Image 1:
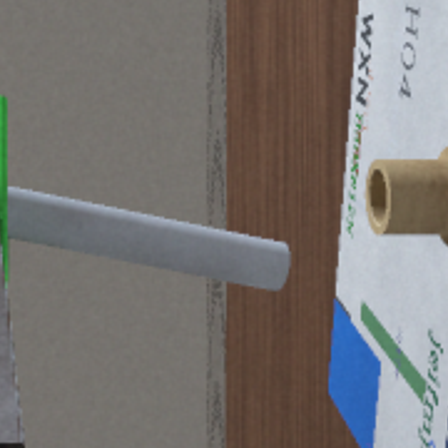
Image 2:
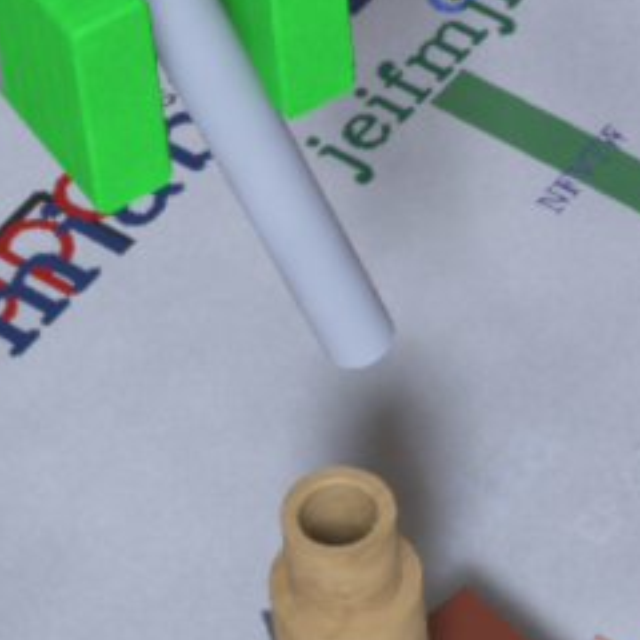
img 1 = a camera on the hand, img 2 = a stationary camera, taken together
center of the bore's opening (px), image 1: (377, 197)
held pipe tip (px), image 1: (279, 266)
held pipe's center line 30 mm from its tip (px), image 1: (87, 228)
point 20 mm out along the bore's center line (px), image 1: (244, 196)
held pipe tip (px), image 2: (358, 335)
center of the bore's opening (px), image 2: (337, 512)
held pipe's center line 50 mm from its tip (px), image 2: (200, 50)
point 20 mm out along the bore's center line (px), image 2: (323, 385)
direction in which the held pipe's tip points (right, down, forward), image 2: [0.23, 0.45, 0.86]
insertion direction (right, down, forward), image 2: [0.02, 0.59, 0.81]
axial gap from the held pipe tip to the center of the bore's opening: 15.1 mm
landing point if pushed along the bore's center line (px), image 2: (367, 431)
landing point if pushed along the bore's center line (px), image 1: (379, 267)

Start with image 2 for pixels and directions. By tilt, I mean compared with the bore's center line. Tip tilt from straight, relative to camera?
6.7° away from the camera.

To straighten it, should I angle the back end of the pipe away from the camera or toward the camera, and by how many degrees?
Away from the camera, 6.7 degrees

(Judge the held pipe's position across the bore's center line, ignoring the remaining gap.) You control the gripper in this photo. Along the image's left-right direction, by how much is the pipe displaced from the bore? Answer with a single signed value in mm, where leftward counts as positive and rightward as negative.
-3.8 mm

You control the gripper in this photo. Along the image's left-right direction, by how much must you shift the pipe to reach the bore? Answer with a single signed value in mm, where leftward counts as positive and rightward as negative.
+3.8 mm

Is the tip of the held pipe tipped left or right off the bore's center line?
right

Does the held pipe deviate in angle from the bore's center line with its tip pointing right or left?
right

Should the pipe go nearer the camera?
Yes

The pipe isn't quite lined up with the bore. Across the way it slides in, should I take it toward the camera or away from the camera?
toward
